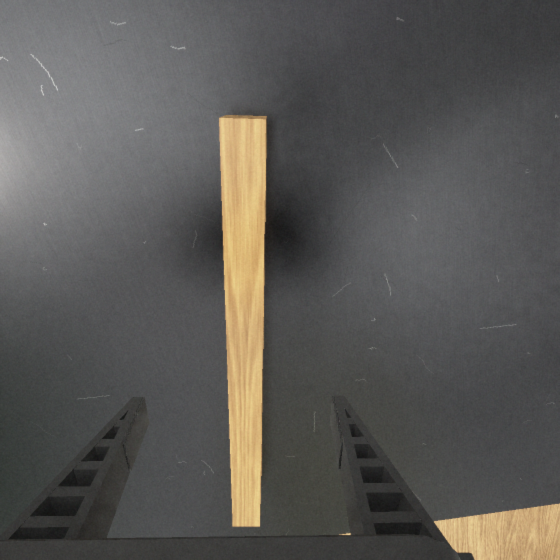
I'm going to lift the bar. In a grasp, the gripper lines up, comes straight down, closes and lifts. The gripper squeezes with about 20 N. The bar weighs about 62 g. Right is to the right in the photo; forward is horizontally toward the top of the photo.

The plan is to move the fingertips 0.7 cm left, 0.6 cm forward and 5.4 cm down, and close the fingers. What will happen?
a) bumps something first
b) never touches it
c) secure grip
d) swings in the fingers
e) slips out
c
